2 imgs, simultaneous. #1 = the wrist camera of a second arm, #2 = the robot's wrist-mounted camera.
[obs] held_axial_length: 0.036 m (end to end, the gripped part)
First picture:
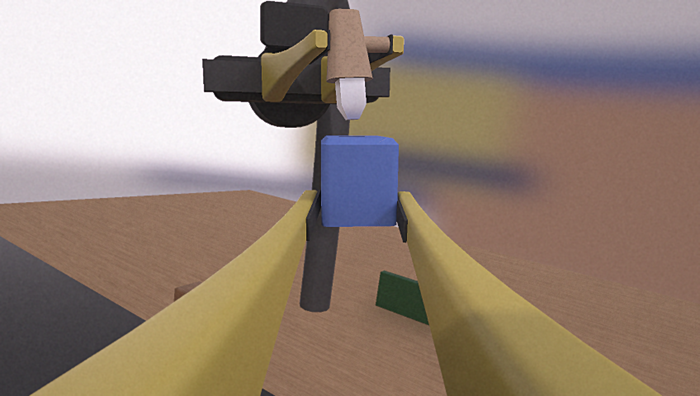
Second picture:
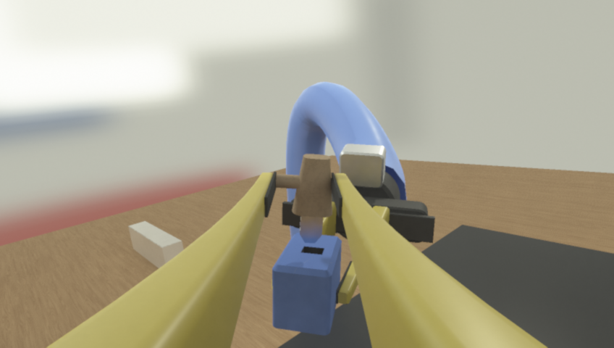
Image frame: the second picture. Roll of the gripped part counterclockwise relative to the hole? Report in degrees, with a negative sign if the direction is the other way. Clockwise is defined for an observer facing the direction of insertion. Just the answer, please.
12

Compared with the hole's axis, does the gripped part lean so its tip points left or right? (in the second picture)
left

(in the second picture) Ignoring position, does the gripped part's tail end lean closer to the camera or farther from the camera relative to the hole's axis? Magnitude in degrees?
closer, 7°

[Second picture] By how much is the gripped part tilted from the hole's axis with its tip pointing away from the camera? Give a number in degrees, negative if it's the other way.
7

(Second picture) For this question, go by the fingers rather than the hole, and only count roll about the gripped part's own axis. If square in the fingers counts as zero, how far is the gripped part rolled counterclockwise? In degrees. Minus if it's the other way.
0

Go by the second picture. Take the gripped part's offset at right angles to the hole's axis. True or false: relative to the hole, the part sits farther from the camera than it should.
False

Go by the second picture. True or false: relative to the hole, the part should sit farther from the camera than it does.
True

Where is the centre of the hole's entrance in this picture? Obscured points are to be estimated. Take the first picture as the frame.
(351, 136)

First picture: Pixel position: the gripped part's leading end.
(352, 119)

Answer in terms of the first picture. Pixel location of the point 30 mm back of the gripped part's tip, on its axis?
(345, 30)

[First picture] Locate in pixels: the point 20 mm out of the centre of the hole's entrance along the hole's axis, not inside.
(352, 75)

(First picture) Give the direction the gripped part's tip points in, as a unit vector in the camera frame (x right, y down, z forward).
[0.08, 0.99, 0.07]

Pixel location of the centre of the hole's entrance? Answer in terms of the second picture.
(312, 250)

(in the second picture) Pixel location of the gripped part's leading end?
(309, 241)

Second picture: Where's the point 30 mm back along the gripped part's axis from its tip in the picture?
(315, 171)

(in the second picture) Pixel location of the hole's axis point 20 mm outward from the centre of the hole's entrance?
(313, 205)

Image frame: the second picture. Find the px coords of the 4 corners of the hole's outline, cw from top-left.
(304, 246), (324, 248), (322, 254), (300, 252)

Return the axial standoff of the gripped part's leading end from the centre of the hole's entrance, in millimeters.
6 mm

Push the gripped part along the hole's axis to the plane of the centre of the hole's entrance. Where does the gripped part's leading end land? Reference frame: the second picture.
(309, 254)

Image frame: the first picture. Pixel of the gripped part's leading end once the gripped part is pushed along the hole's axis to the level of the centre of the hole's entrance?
(352, 136)

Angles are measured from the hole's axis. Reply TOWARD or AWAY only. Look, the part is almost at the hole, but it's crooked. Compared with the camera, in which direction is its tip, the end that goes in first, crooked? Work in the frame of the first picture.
TOWARD

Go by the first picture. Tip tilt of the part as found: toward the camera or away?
As found, the tip is tilted 6° toward the camera.
